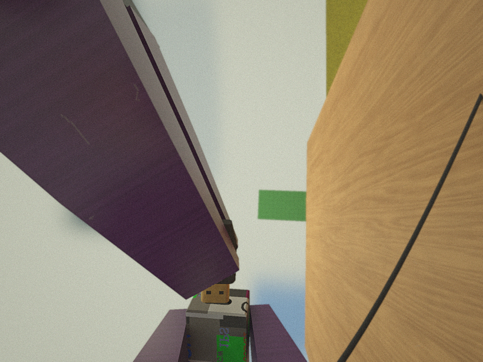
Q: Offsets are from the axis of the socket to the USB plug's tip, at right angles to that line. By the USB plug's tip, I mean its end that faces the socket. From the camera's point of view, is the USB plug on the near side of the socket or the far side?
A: The near side.

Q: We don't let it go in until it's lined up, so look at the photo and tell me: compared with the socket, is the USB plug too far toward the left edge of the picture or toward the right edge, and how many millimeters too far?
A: Toward the left edge, 1 mm

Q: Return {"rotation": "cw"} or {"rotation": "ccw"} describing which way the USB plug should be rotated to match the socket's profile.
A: {"rotation": "cw"}

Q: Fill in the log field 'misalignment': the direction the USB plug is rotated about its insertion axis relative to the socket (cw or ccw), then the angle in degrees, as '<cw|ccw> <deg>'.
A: ccw 8.4
